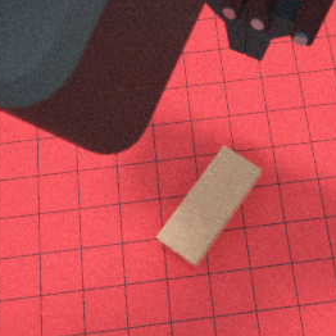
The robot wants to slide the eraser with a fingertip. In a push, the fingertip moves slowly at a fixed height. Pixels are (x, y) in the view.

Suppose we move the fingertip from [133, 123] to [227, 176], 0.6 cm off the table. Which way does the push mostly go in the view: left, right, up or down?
right

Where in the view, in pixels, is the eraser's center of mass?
[210, 205]

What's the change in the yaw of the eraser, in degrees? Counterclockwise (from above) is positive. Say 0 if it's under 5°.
-34
